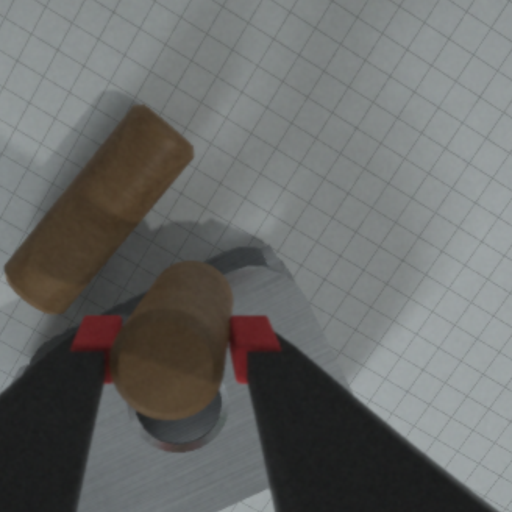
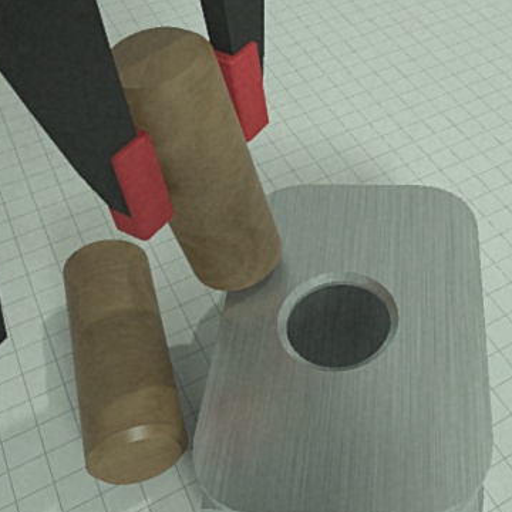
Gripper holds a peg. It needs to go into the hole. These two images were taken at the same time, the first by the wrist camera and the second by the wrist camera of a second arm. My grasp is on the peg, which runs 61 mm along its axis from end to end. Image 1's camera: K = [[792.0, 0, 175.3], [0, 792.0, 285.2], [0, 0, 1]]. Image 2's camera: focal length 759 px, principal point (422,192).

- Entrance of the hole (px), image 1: (178,406)
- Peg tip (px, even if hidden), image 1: (191,300)
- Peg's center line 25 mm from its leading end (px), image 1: (183,322)
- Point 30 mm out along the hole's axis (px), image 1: (178,455)
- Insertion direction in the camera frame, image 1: [0.00, -0.24, 0.97]
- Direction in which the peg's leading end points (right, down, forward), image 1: [0.10, -0.19, 0.98]
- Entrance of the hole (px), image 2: (338,318)
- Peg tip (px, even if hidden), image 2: (239,258)
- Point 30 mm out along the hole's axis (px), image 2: (328,229)
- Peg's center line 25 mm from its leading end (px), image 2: (209,189)
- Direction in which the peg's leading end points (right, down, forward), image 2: [0.08, 0.66, 0.75]
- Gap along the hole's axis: 1.2 mm
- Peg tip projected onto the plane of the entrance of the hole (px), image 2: (240,261)
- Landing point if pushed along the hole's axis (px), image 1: (191,299)
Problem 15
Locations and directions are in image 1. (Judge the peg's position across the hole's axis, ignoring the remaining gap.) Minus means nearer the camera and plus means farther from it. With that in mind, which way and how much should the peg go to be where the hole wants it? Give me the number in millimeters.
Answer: +29.8 mm
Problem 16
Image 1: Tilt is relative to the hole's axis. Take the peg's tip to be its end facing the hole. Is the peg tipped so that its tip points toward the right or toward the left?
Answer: Its tip points toward the right.
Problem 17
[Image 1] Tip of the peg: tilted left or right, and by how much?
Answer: Right by 6°
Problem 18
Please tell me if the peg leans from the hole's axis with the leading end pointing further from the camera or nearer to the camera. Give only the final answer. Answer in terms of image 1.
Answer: Further
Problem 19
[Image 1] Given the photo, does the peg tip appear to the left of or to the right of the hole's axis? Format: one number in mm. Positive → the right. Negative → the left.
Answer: 4.6
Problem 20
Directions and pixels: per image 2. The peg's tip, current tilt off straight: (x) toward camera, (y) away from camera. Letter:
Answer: y
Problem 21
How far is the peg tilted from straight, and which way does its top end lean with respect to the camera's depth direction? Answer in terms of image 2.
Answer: 2 degrees, top end toward the camera
